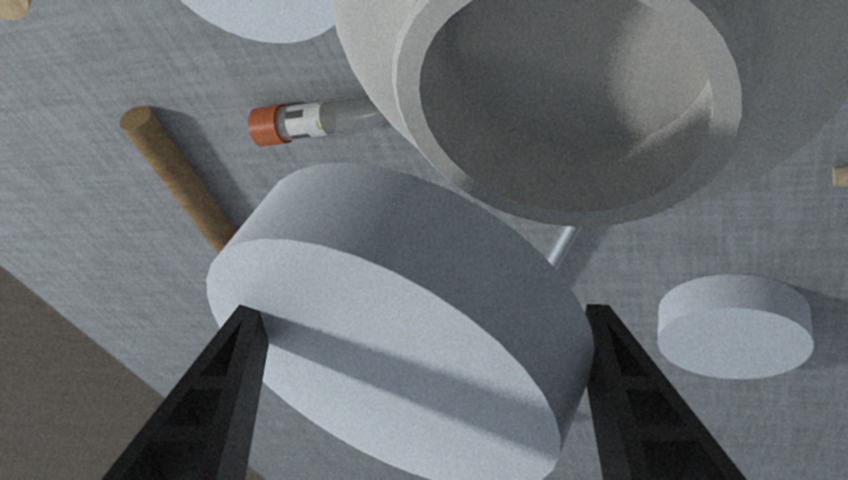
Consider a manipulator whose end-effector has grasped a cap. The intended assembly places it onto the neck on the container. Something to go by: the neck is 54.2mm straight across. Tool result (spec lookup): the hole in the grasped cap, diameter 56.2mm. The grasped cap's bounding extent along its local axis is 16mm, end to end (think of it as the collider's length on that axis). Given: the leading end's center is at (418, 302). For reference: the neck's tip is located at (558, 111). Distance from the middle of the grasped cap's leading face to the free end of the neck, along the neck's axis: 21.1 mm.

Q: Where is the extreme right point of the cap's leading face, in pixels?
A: (586, 382)
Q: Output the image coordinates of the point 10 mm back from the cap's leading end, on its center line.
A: (391, 348)
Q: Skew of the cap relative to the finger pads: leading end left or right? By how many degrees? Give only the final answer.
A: 25.3° right
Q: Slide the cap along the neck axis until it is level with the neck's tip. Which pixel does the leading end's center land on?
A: (449, 211)
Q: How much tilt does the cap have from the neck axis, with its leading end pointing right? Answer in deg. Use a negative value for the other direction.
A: 9.7
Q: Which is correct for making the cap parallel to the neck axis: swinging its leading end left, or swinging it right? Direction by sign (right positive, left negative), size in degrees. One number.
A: -9.7
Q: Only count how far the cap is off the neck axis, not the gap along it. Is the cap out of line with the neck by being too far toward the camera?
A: No
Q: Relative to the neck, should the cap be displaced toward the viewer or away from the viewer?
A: Toward the viewer
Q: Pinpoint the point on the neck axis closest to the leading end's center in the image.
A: (533, 210)
